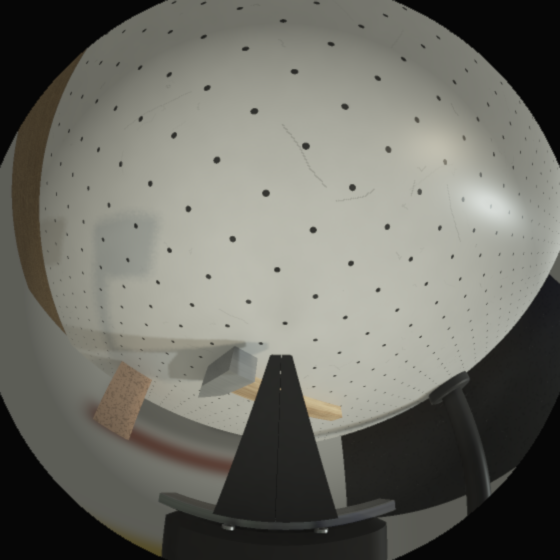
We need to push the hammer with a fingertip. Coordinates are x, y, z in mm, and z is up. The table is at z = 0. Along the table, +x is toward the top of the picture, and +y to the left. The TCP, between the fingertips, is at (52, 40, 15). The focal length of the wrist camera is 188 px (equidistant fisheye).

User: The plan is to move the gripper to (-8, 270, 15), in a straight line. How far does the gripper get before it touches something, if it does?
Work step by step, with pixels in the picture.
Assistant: Path of the gripper's tip: (281, 357) to (101, 354)
Height above the table: 15 mm to 15 mm
After 27 mm, a finger hits the hammer at (230, 371).
Answer: About 27 mm

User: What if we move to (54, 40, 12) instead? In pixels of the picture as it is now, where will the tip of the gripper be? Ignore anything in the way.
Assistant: (281, 351)

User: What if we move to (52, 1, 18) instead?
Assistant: (341, 359)

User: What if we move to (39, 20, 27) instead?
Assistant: (310, 383)

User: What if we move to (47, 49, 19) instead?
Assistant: (267, 366)

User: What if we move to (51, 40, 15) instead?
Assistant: (281, 358)
